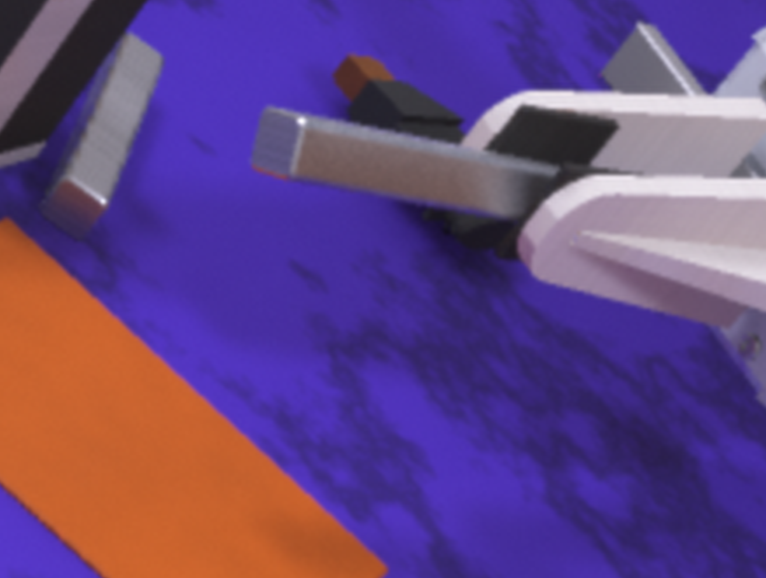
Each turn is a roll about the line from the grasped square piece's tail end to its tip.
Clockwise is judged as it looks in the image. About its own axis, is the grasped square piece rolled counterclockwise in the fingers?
yes
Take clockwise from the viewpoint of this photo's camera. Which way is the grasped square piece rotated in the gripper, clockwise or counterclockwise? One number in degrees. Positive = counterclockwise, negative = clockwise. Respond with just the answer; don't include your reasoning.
+31
